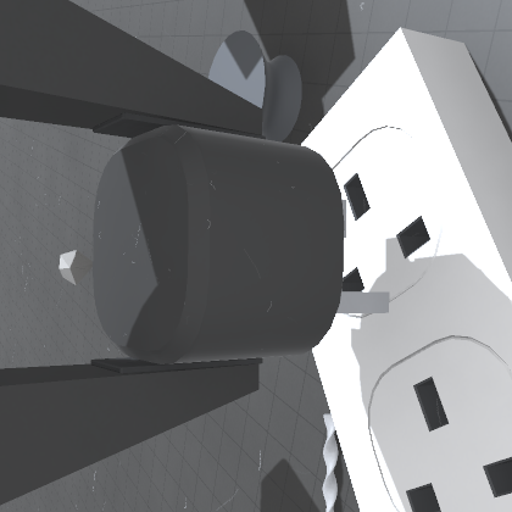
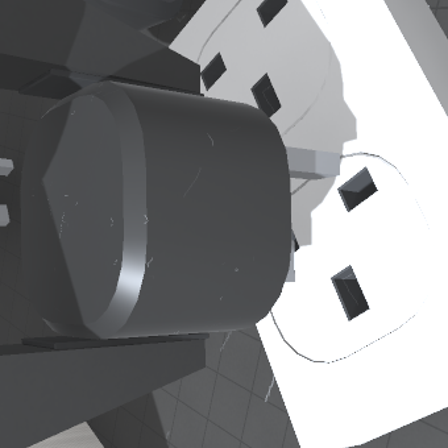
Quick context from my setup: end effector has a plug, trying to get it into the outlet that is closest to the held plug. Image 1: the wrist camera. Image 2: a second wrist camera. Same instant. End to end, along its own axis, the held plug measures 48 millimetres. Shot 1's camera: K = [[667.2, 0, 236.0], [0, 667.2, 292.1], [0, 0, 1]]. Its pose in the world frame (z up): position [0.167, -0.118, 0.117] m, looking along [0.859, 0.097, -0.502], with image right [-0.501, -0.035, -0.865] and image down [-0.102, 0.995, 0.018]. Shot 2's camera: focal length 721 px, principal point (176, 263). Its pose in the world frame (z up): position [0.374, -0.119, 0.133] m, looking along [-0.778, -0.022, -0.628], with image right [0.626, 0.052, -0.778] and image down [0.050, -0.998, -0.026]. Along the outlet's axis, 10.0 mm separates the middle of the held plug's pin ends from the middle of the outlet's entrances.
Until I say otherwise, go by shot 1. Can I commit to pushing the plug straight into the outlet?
Not yet. Swing the plug's rear end 4° to the far side, pivoting on its tip. Turn it 27° counterclockwise, as seen from its rear end. Move the plug 6.7 mm toward the top of the picture and 3.8 mm to the far side. Then push it straight in.
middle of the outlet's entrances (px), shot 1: (366, 225)
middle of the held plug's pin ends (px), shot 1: (340, 255)
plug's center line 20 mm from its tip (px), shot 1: (265, 252)
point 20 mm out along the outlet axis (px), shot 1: (292, 222)
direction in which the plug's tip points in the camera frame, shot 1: [0.82, 0.00, 0.57]
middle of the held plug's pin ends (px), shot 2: (288, 223)
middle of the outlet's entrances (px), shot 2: (335, 259)
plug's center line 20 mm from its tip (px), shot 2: (206, 219)
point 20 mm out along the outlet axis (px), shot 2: (265, 256)
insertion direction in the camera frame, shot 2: [0.78, 0.03, 0.63]
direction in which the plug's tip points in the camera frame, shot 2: [0.82, 0.00, 0.57]
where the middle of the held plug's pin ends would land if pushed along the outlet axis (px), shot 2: (321, 226)
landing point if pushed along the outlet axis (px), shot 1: (376, 255)
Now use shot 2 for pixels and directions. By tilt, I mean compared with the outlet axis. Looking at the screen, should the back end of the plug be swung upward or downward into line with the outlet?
upward
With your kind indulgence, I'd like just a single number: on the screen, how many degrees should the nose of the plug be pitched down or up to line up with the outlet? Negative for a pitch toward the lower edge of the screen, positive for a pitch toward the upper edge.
-2°
